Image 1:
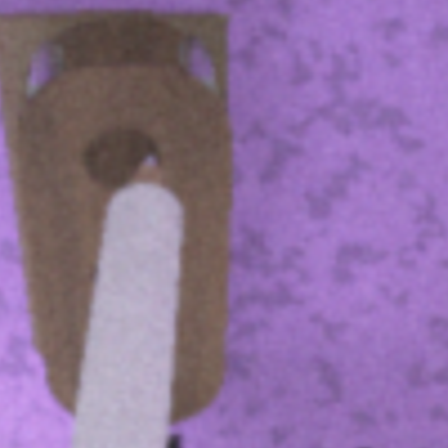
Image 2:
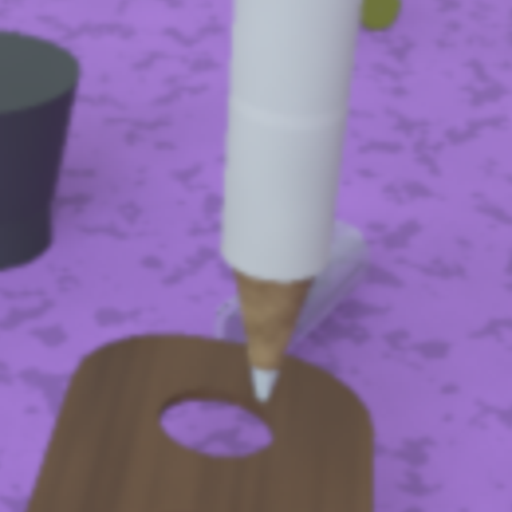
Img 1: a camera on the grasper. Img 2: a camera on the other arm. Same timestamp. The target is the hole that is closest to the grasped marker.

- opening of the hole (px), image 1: (122, 160)
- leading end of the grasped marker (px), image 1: (150, 160)
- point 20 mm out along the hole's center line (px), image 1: (124, 212)
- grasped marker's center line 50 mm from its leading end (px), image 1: (131, 331)
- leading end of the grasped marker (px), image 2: (262, 396)
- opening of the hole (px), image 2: (217, 421)
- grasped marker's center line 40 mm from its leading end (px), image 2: (294, 40)
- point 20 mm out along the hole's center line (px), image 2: (242, 265)
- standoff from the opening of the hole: 3.5 mm
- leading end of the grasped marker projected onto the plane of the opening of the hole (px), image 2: (258, 421)
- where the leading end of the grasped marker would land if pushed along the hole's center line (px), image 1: (150, 151)
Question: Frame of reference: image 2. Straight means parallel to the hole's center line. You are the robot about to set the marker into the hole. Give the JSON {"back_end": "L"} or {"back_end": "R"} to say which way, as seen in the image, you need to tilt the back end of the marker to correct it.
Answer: {"back_end": "R"}
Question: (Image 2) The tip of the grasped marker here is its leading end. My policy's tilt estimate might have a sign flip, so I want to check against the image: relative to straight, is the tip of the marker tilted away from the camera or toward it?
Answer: The tip is tilted away from the camera.
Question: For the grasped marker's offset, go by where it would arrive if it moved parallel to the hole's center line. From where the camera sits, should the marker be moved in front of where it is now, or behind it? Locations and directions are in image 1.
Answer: behind
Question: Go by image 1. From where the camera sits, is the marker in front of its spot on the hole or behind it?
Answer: in front
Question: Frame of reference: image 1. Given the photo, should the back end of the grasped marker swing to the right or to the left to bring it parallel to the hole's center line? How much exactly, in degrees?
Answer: right, 4.9°
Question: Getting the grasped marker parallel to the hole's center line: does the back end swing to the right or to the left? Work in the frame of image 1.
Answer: right
